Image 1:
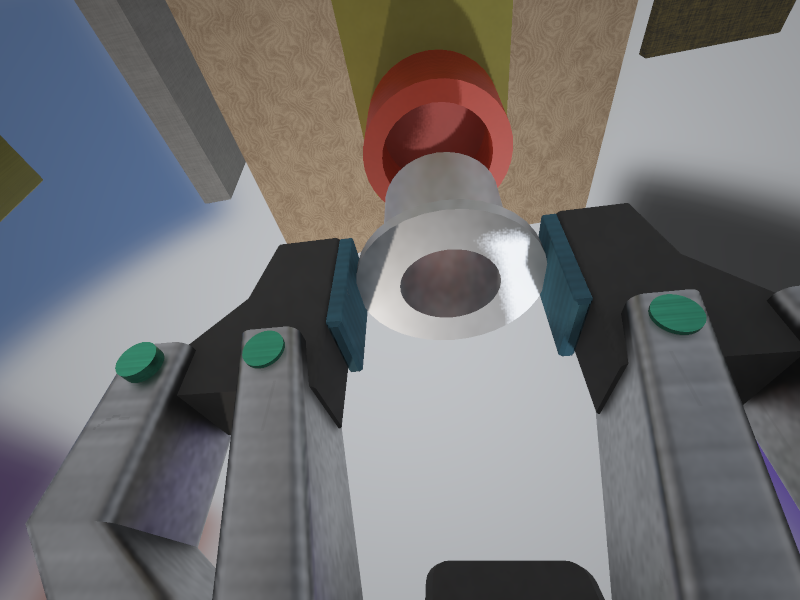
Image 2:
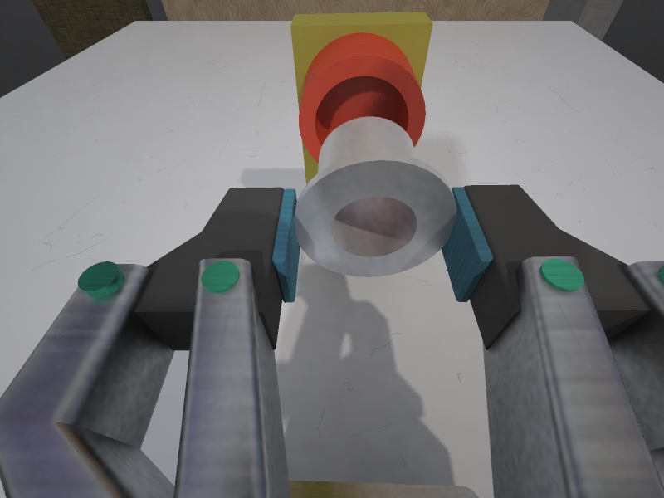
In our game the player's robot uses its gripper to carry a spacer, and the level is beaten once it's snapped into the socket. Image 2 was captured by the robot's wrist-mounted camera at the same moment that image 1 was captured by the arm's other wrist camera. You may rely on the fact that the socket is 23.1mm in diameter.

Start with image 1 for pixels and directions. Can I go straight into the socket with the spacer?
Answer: Yes. It's lined up and straight, so push it straight in.
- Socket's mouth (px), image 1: x=437, y=159
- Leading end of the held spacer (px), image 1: x=441, y=205
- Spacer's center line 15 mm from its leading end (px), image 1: x=447, y=262
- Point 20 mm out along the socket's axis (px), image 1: x=443, y=218
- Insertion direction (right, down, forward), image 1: [0.01, -0.76, 0.65]
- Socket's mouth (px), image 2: x=361, y=125
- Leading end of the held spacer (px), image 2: x=366, y=162
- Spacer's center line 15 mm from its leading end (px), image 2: x=371, y=209
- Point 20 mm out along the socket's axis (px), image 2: x=366, y=173
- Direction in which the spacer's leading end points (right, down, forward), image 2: [0.01, -0.75, 0.66]
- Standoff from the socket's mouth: 16.1 mm
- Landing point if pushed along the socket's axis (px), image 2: x=362, y=125
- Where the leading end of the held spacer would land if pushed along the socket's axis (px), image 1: x=436, y=159
